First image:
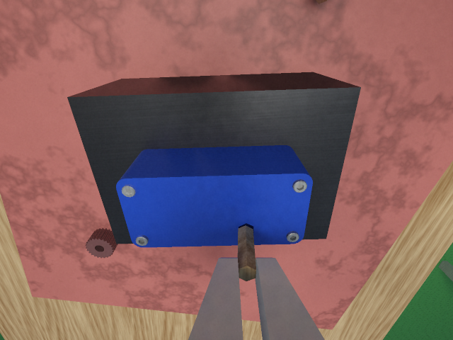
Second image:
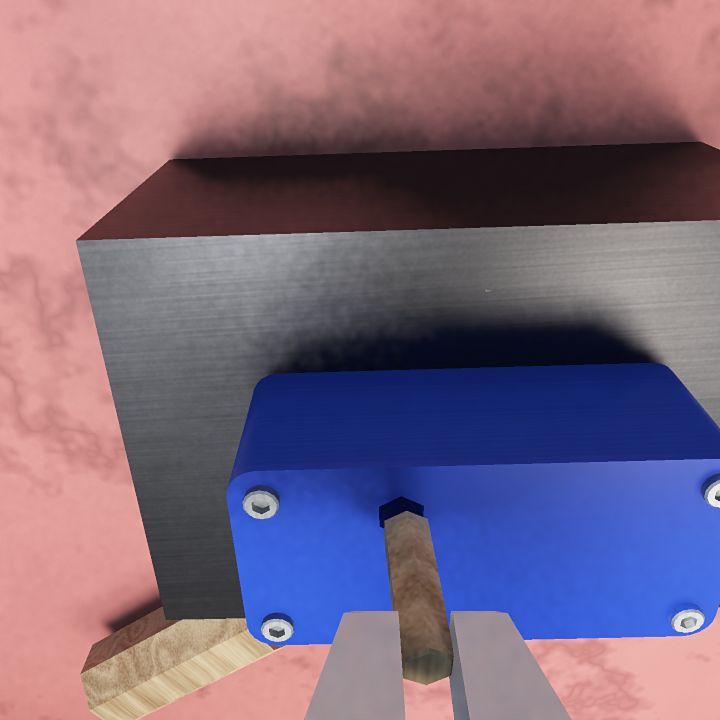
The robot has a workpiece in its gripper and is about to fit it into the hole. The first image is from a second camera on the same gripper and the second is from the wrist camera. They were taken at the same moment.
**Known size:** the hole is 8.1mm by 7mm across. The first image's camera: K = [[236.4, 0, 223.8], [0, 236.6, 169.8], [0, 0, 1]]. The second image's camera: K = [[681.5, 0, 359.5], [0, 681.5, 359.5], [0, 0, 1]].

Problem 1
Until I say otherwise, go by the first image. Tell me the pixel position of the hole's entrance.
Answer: [246, 230]
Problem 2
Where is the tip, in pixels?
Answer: [245, 231]
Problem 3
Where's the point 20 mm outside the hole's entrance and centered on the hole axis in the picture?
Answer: [250, 265]
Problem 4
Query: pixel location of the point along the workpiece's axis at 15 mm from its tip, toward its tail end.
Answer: [246, 255]
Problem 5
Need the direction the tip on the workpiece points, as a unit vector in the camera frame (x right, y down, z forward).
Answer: [0.06, -0.40, 0.91]
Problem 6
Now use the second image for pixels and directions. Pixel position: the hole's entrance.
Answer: [401, 516]
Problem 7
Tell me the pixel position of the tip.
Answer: [405, 526]
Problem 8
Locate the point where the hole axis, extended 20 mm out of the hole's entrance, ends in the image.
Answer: [409, 618]
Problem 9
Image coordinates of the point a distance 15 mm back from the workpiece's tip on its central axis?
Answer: [418, 607]
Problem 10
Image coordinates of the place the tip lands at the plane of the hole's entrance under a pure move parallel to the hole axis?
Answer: [404, 518]
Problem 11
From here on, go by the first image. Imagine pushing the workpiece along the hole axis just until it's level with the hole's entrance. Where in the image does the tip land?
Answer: [245, 229]
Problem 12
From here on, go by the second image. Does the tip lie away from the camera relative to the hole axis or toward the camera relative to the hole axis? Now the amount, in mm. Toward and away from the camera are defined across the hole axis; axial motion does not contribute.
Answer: away, 0.6 mm
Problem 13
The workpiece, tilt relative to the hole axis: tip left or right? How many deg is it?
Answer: left, 3°
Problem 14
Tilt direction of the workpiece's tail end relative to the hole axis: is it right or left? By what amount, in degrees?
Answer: right, 3°
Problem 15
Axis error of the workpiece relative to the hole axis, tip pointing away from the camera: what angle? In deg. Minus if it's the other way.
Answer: -5
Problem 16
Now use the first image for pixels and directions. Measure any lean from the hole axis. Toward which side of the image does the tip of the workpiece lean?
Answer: Right
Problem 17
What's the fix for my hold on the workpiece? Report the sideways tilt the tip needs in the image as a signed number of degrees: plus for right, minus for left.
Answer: -3°
